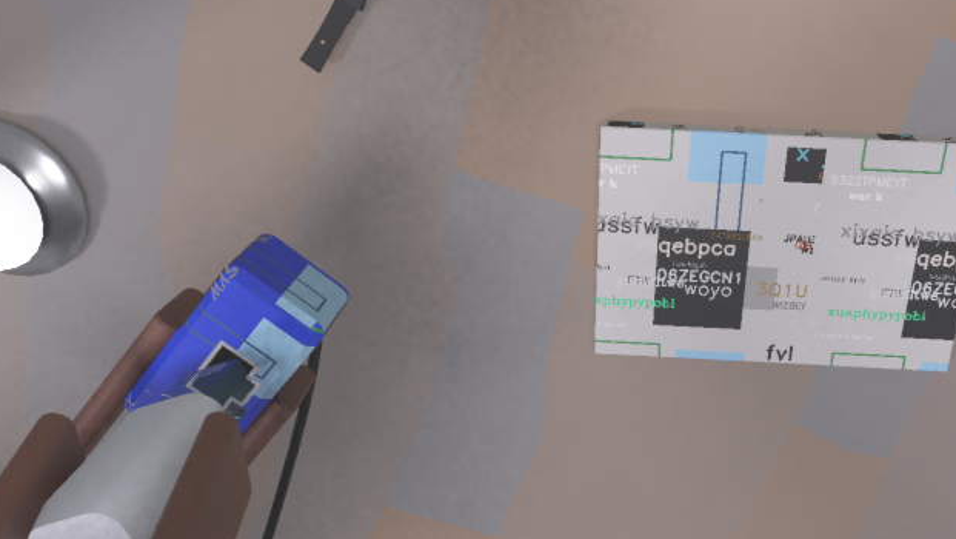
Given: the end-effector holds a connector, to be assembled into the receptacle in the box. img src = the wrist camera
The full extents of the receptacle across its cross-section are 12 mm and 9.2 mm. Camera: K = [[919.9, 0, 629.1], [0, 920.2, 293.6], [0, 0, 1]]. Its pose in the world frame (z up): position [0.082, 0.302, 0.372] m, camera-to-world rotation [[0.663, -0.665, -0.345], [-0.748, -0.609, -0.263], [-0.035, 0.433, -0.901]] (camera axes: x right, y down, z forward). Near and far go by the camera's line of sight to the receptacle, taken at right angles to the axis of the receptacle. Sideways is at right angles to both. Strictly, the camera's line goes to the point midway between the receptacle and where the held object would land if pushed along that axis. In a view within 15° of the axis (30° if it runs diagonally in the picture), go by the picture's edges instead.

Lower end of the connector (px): [220, 380]
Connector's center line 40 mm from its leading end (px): [99, 524]
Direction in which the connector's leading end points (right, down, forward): [0.03, -0.43, 0.90]
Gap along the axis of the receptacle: 6.5 mm
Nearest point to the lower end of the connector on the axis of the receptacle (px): [207, 394]
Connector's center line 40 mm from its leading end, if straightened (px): [99, 524]
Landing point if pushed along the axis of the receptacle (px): [235, 363]
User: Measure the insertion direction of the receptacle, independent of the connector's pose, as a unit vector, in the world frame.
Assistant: [0.00, 0.00, -1.00]
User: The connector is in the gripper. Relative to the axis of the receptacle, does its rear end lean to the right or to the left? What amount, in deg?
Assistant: 0 degrees
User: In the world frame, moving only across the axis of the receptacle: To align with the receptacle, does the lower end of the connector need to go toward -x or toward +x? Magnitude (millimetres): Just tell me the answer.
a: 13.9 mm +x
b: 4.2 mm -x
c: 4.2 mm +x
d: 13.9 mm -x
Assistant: b
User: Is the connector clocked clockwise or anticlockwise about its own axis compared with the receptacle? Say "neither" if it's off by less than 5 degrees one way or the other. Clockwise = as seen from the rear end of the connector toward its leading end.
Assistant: Clockwise
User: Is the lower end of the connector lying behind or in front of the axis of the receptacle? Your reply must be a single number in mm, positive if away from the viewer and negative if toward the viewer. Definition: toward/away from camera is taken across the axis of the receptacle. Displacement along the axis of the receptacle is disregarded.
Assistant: -4.2
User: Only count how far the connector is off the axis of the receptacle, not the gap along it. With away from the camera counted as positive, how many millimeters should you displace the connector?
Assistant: 4.2 mm
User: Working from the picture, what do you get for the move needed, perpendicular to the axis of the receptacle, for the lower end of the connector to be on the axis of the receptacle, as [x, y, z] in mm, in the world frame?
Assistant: [-4.2, 0.3, 0.0]
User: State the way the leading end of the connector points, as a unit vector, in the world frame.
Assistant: [0.00, 0.00, -1.00]
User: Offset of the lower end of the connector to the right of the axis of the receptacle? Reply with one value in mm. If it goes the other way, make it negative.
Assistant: 0.2
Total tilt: 0 degrees
